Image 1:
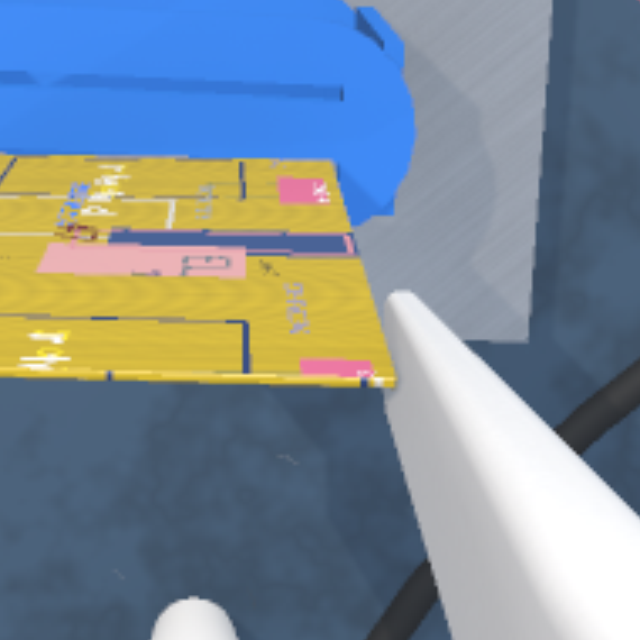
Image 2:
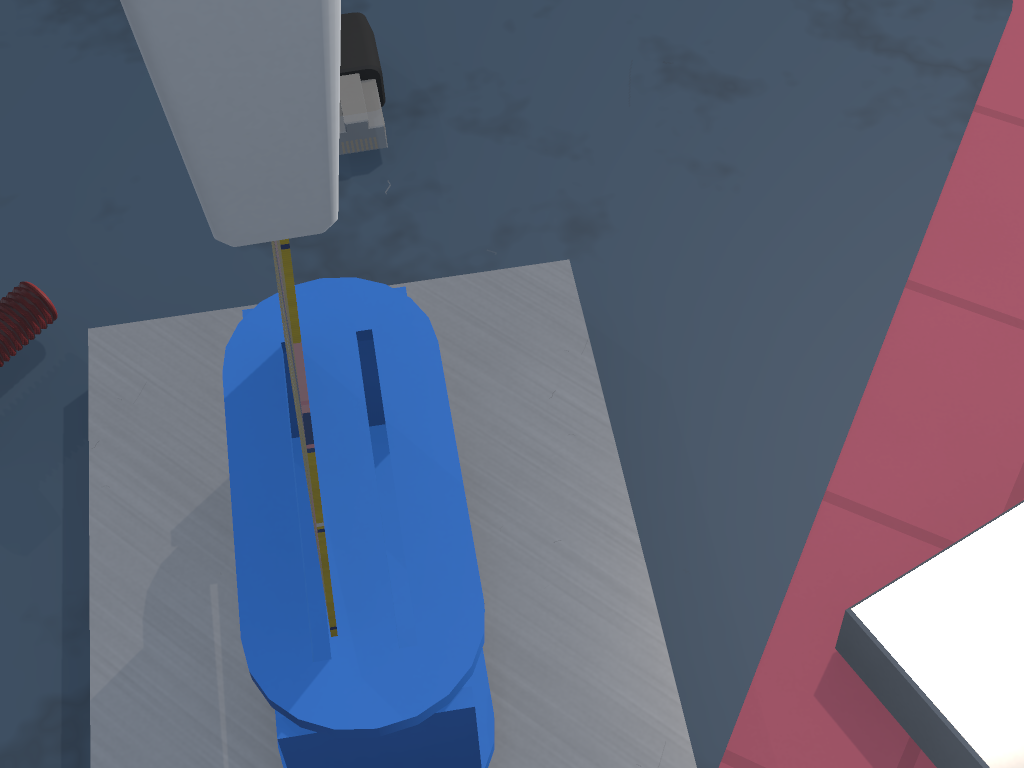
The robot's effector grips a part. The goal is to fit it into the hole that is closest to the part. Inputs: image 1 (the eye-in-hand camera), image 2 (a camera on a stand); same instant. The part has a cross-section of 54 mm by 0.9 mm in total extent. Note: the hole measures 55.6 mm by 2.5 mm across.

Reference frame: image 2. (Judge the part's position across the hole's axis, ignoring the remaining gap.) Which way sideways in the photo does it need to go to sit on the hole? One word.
left
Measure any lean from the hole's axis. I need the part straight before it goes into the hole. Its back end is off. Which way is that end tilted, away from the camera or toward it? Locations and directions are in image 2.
Away from the camera.
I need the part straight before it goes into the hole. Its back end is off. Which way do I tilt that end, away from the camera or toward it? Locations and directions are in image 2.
Toward the camera.
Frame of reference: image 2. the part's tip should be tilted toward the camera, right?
no
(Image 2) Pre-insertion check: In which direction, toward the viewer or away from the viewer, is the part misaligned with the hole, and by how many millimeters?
Away from the viewer, 0.6 mm
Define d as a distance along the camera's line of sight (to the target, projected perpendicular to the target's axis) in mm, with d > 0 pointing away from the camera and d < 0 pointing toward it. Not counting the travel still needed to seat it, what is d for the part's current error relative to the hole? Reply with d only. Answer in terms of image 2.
0.6
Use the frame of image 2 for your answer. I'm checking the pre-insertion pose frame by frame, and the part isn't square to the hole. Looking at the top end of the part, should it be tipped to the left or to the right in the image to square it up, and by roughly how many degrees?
To the left, about 3°
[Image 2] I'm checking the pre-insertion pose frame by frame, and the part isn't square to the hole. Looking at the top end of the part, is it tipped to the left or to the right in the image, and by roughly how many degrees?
To the right, about 3°
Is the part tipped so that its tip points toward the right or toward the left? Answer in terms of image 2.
Its tip points toward the left.
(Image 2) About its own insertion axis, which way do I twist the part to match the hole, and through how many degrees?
Clockwise, through 2 degrees.
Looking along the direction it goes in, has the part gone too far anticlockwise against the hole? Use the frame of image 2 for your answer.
Yes
